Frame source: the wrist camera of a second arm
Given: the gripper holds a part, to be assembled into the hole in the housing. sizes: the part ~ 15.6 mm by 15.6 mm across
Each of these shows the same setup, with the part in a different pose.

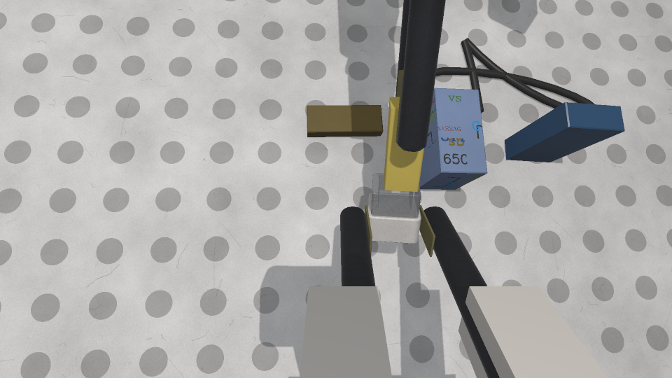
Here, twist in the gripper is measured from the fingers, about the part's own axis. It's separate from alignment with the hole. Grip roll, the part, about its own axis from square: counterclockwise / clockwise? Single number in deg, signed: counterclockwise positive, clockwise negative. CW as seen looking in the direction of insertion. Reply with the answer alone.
0
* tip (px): [400, 182]
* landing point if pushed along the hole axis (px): [400, 184]

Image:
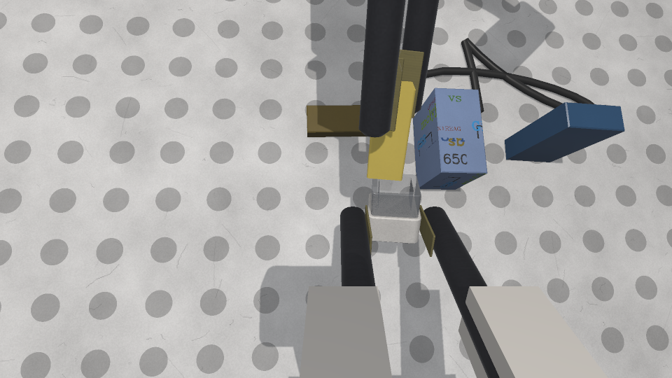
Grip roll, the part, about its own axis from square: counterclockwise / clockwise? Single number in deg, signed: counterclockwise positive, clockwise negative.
+26
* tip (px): [384, 171]
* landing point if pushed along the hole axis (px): [382, 188]

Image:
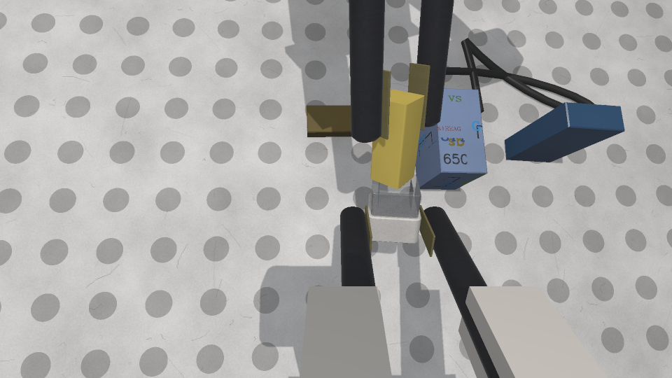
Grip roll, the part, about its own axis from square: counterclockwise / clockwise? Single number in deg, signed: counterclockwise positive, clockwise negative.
+19
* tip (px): [392, 177]
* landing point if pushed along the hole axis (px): [391, 183]

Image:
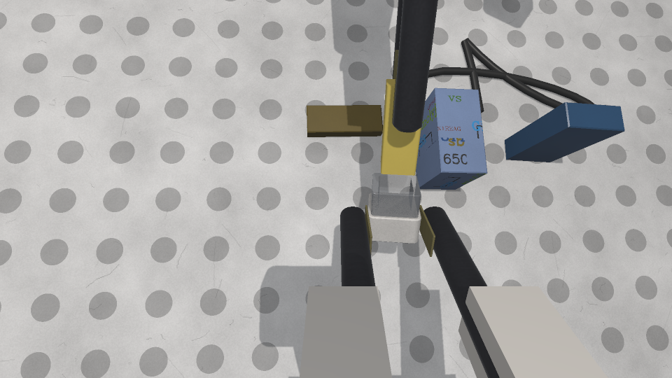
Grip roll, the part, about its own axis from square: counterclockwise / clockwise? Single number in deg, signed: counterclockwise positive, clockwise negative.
0
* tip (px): [397, 167]
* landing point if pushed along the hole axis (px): [395, 183]

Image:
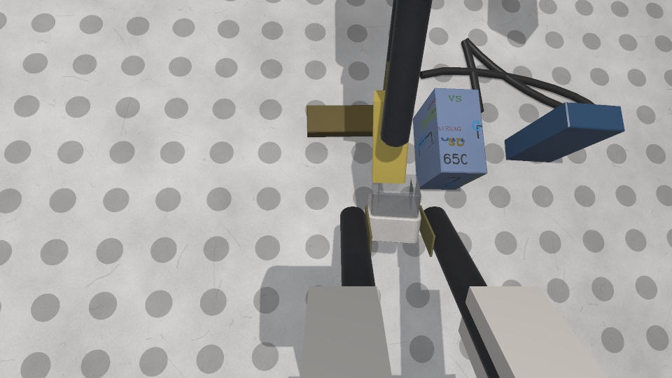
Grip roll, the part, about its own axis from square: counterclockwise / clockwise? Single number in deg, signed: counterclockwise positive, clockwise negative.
-1
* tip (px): [388, 174]
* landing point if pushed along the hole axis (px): [387, 180]

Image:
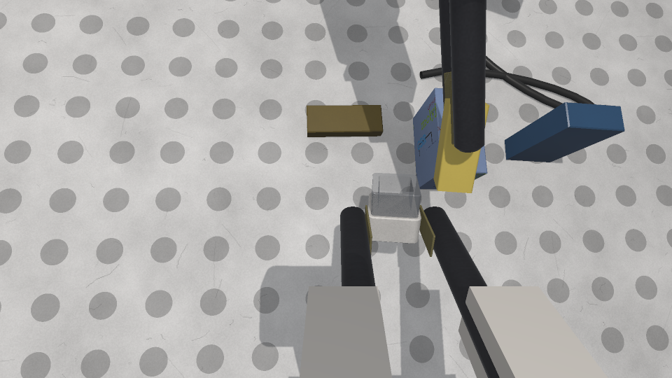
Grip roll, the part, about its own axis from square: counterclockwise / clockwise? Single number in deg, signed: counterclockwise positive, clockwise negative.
0
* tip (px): [451, 185]
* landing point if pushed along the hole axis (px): [451, 186]

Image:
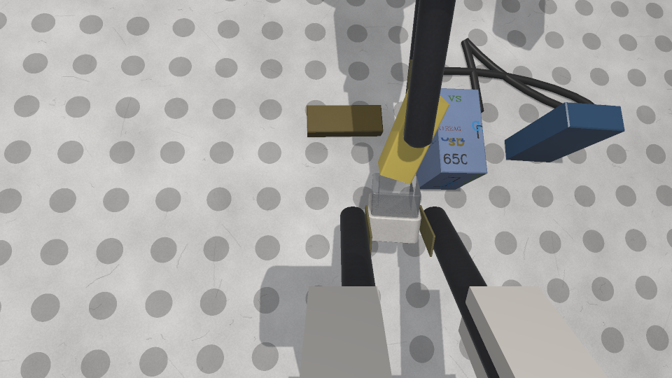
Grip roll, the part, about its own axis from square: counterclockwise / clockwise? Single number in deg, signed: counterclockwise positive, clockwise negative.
+6
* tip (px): [393, 172]
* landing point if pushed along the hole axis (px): [393, 181]

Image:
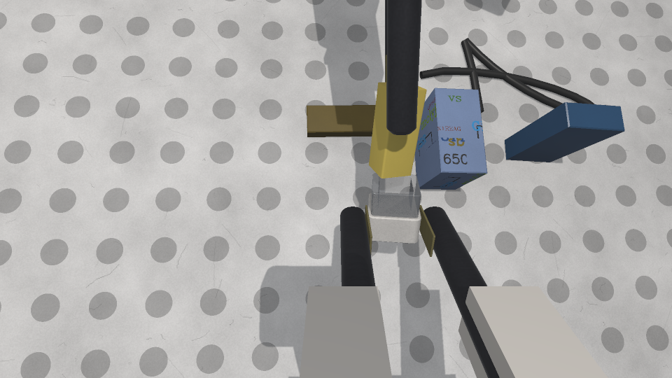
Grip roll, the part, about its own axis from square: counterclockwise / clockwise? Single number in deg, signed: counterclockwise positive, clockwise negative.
+25
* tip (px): [389, 169]
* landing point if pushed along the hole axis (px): [388, 182]
